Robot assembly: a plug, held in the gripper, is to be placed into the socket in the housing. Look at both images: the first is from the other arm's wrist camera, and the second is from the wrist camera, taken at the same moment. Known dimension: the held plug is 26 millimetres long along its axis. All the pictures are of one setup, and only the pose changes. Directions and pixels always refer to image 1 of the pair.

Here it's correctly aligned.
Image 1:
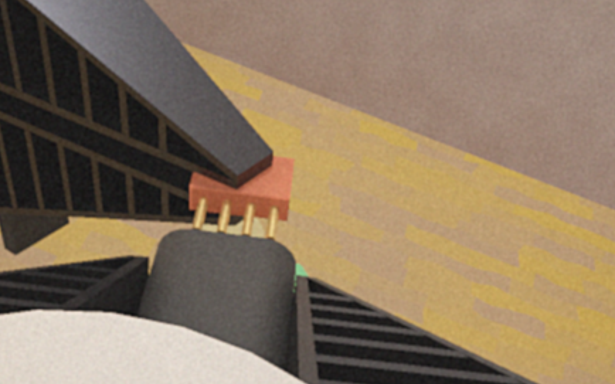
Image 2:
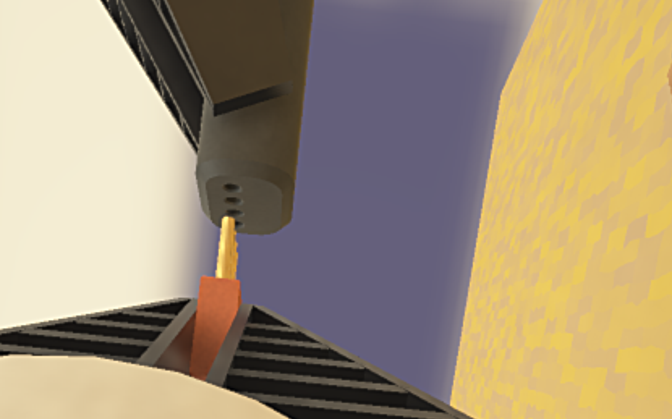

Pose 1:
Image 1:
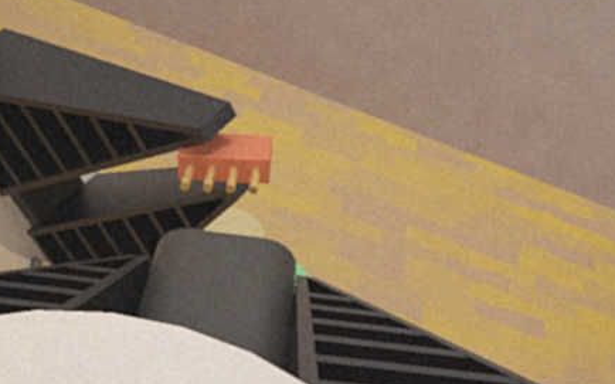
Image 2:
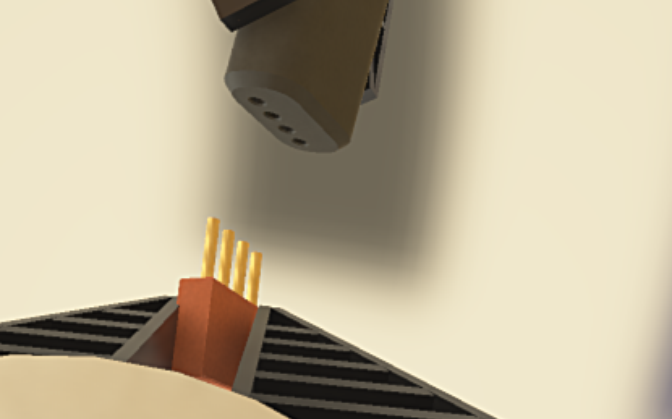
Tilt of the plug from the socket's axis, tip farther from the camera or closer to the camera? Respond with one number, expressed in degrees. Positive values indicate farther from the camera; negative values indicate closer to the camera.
-11
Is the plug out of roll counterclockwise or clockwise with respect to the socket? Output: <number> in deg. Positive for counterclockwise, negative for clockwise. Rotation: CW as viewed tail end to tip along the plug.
-4
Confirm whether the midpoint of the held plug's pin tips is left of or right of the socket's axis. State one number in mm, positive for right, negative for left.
-5.0
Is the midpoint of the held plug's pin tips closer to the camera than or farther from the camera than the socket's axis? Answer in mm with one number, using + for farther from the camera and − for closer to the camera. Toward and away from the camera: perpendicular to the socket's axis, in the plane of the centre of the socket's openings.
+2.1
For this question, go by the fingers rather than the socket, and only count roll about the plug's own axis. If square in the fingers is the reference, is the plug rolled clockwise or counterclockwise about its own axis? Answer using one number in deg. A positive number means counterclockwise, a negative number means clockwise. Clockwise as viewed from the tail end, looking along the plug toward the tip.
+27
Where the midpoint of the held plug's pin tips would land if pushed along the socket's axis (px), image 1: [203, 254]

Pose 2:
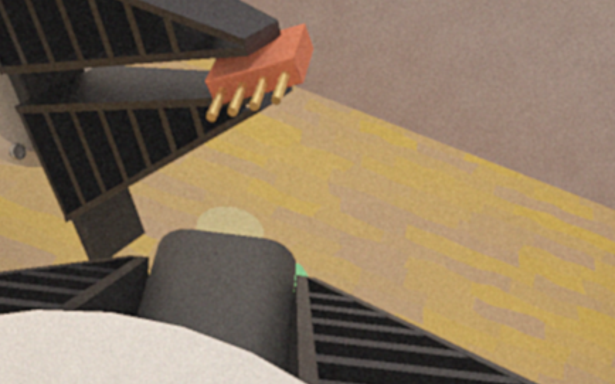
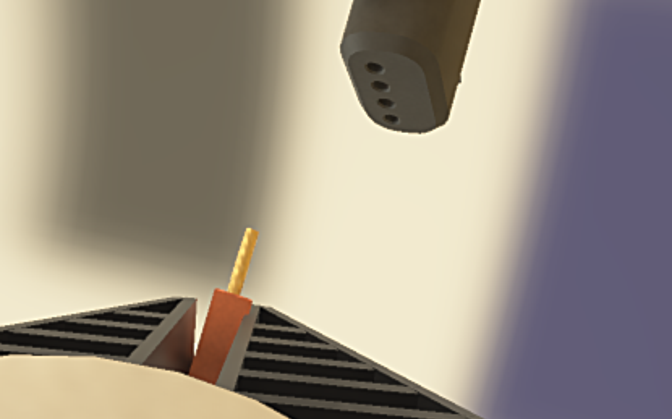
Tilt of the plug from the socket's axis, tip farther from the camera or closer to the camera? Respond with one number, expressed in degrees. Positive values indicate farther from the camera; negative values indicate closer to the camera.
+4
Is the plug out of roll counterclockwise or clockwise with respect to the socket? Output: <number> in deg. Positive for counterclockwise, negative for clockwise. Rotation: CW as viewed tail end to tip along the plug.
-26
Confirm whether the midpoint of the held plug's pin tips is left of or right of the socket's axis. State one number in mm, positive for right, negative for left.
-3.2
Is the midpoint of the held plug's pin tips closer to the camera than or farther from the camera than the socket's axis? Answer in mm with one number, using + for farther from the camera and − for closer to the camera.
-15.0
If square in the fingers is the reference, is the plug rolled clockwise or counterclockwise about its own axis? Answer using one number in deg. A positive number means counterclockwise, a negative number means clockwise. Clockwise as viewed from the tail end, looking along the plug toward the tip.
-6
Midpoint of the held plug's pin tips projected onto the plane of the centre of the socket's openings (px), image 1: [226, 187]

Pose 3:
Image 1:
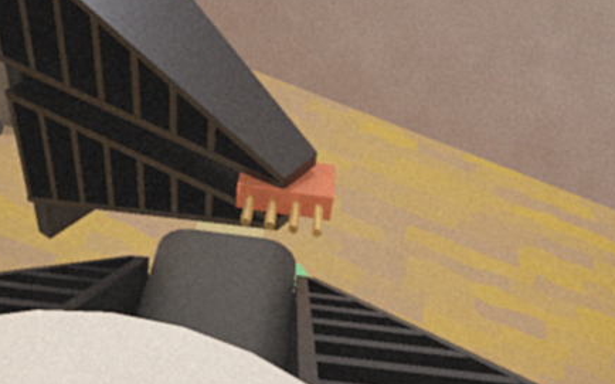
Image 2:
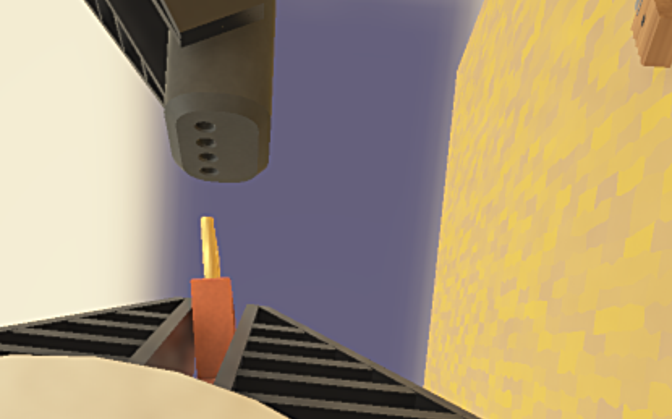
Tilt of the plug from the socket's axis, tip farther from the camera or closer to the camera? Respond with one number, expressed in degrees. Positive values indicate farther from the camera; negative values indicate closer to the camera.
-7
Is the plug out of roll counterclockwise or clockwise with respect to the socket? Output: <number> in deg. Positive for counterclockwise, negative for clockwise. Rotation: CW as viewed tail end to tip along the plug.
+1
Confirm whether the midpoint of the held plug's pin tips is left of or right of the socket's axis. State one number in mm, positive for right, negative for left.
+9.5
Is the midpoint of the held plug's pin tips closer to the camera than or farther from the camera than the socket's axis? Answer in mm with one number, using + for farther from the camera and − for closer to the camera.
0.0
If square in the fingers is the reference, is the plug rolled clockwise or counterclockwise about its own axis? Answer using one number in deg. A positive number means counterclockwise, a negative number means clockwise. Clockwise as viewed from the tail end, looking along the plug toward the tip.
0
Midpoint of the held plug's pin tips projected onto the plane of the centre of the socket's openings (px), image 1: [277, 260]

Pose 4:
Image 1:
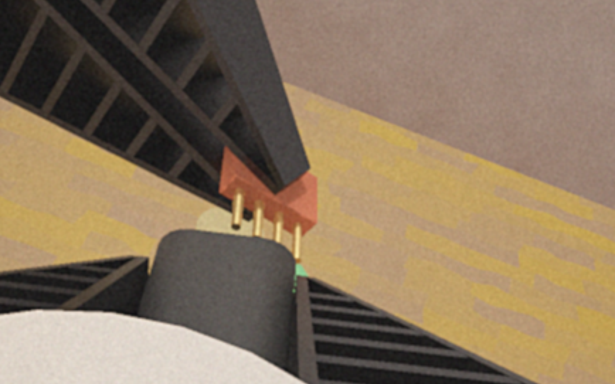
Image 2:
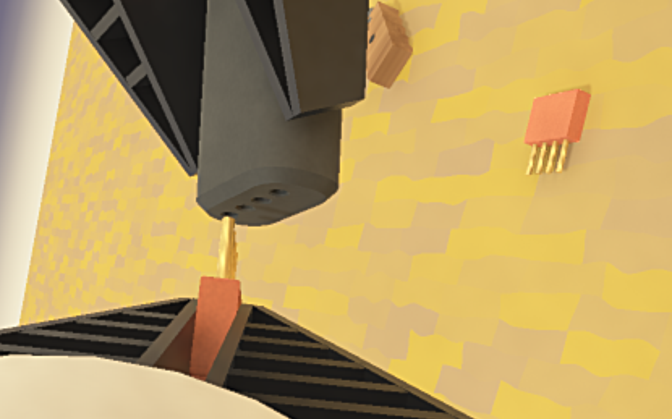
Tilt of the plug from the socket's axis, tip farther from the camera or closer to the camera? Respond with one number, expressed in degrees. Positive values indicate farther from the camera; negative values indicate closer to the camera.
+5
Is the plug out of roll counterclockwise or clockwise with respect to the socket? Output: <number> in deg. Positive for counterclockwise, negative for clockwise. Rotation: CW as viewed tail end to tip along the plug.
+32
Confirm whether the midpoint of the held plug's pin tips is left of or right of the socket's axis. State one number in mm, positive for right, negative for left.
+7.0
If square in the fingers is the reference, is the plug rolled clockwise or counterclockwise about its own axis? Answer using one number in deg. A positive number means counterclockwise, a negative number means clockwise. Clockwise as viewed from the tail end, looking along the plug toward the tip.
0
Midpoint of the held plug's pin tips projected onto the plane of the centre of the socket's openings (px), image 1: [265, 256]

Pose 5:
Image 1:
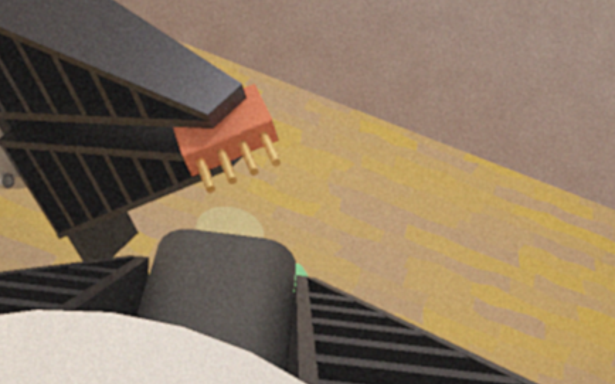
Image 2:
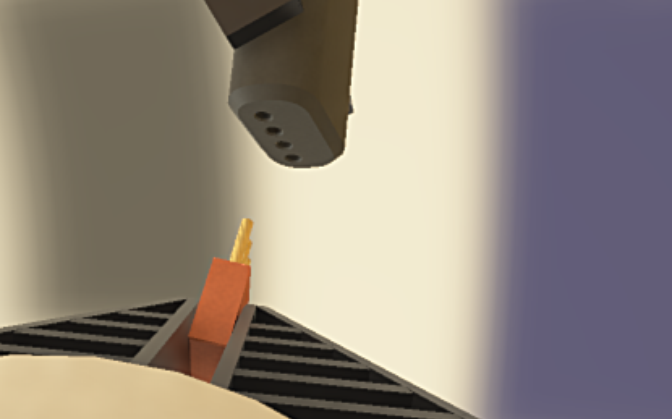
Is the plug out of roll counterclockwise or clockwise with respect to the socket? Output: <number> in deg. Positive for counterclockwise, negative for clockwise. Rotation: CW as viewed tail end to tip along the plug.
-21
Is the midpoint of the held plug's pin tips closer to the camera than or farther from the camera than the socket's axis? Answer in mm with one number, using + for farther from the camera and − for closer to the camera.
-4.1
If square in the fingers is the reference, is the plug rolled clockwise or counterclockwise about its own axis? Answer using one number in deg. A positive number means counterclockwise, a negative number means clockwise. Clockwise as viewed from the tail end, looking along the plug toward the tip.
-1
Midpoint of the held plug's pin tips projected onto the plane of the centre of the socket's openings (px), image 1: [232, 236]
